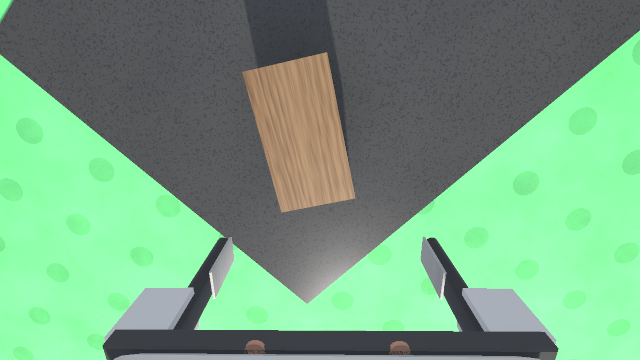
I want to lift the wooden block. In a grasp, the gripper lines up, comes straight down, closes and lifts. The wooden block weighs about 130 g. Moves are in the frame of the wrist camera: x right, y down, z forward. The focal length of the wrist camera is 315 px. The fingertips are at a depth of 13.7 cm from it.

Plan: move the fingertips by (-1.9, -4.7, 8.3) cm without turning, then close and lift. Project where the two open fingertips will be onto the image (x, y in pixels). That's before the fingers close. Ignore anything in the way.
(238, 155) and (355, 154)

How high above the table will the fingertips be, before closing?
2.8 cm

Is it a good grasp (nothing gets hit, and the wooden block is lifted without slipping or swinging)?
Yes.

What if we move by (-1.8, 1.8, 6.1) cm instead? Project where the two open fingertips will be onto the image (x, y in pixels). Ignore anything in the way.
(230, 255) and (360, 255)

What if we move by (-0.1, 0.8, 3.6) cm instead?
(249, 248) and (399, 248)
